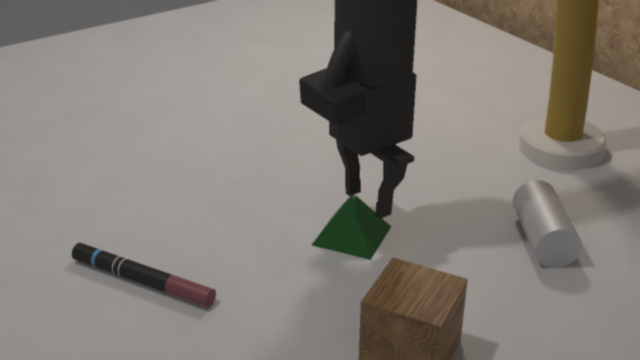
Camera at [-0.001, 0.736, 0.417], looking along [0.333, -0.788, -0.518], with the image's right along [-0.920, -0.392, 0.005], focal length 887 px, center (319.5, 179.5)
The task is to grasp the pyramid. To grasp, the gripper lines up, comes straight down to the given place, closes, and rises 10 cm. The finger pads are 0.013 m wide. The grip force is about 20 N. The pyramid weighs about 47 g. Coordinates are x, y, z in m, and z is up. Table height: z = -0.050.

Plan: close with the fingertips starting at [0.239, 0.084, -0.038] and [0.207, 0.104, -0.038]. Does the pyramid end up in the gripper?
No

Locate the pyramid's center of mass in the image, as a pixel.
[352, 225]
